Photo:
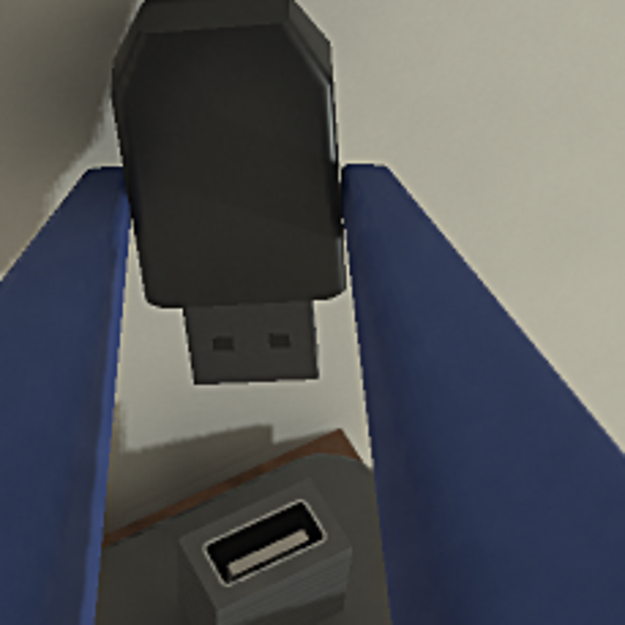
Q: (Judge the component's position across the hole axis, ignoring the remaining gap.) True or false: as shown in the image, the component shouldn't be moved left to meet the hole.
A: True
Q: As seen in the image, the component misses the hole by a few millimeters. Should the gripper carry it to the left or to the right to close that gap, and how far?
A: To the right, 1.9 mm
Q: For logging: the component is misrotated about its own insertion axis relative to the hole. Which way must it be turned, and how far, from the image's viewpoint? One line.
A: counterclockwise 28 degrees
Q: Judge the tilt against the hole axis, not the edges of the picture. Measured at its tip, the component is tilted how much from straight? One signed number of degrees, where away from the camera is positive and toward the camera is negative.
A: -11°
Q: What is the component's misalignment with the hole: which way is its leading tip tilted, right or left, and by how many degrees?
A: Right, 7 degrees
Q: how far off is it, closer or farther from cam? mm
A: farther, 1.4 mm
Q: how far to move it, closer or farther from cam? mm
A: closer, 1.4 mm
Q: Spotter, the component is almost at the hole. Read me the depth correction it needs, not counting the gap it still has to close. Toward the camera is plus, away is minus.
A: +1.4 mm
